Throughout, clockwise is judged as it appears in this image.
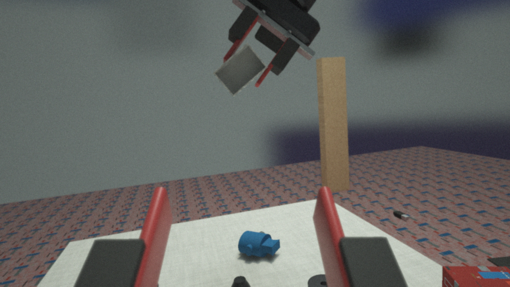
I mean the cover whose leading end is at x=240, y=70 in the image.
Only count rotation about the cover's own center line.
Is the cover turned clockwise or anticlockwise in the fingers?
clockwise
